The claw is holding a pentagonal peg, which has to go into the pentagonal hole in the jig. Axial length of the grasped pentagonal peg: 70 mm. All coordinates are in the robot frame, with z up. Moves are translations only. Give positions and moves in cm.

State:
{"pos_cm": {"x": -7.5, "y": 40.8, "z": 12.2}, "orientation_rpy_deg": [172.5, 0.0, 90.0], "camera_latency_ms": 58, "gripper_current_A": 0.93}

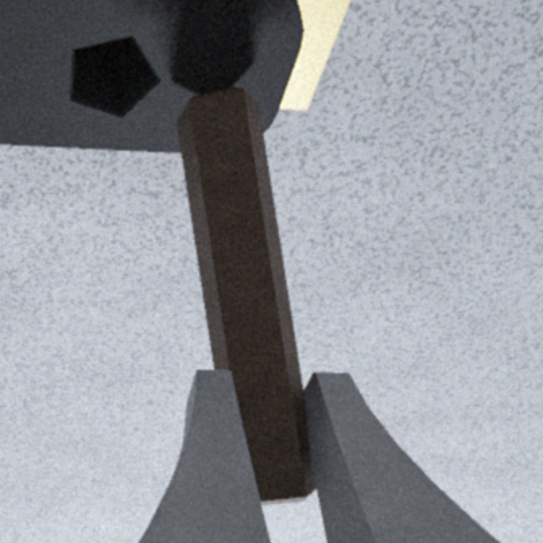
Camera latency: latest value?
58 ms
